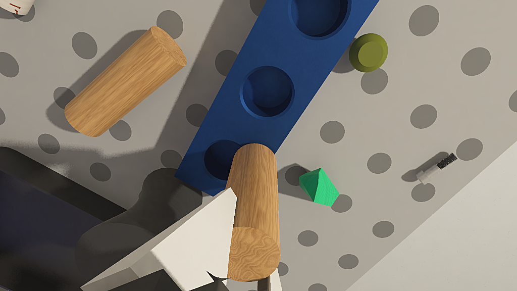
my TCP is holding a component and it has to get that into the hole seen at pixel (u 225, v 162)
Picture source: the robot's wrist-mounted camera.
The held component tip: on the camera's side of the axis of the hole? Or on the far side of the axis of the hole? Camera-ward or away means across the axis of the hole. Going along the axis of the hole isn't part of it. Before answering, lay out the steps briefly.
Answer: Tip at (254, 163), hole at (225, 162)
Gap along the axis ≈ 2.0 mm
Pushed straight in, it lands at (254, 162)
Its miss has a component of 7.9 px towards the camera
Scale that way ≈ 1.35 px/mm
Offset = 7.9 / 1.35 = 5.9 mm
Answer: Camera's side

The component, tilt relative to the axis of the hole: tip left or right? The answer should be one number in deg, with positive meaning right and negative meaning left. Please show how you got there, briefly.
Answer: Tip at (254, 163)
50 mm back along its center line: (249, 209)
If it were straight, that would be at (247, 209)
The difference has a component of 2.3 px right
At about 2.03 px/mm, that's 2.3 / 2.03 = 1.1 mm
Its back end leans asin(1.1 / 50) = 1° that way, so its tip points left
Answer: -1

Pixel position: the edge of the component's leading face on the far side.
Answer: (249, 181)

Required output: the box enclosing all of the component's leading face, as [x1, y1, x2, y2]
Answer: [233, 143, 276, 182]

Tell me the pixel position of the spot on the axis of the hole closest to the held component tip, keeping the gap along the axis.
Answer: (225, 163)
